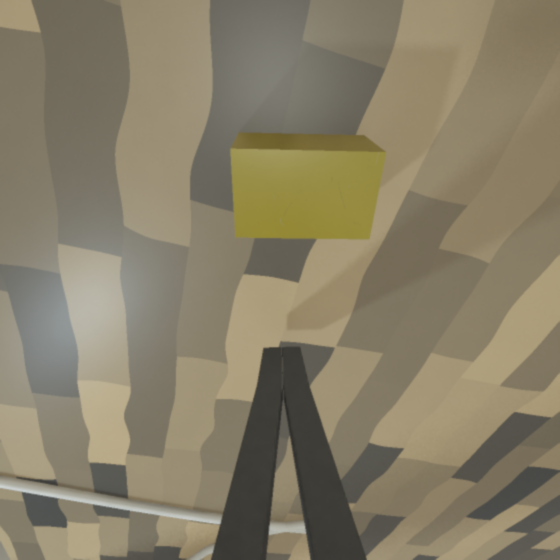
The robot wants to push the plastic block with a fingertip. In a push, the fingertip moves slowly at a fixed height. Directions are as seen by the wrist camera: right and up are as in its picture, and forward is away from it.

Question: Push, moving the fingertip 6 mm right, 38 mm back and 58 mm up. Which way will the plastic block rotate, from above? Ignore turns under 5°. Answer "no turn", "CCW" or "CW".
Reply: no turn
